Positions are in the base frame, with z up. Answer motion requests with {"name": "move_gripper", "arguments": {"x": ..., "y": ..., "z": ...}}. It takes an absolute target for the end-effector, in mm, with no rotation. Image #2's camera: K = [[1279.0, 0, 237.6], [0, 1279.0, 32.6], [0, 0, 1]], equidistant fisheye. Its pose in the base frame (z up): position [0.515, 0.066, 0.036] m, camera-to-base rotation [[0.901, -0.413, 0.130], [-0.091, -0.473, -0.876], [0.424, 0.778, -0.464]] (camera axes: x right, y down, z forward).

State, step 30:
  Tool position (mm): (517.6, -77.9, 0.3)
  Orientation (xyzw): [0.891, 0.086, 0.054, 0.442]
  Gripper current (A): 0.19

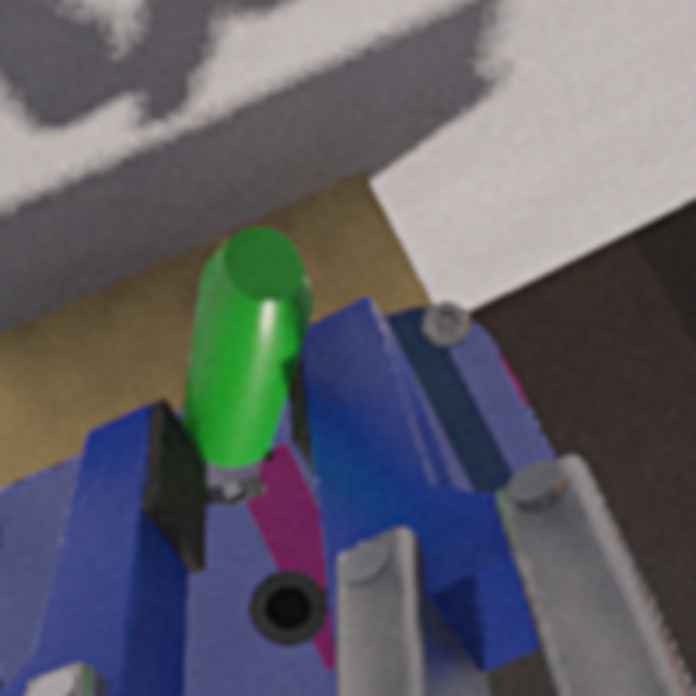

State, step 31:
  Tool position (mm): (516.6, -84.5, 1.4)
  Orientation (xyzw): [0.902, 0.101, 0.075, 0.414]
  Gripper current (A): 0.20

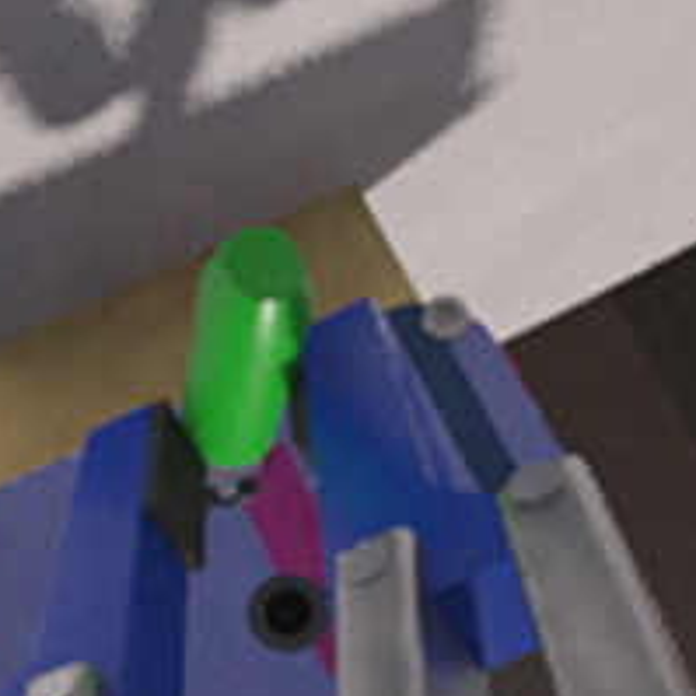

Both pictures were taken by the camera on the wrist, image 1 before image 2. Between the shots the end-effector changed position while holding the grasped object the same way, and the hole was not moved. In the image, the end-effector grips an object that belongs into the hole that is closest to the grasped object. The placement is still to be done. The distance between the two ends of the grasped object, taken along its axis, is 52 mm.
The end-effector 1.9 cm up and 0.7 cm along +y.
{"name": "move_gripper", "arguments": {"x": 516.6, "y": -77.5, "z": 20.4}}
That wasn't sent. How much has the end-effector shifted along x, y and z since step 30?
(-1.0, -6.6, 1.1)
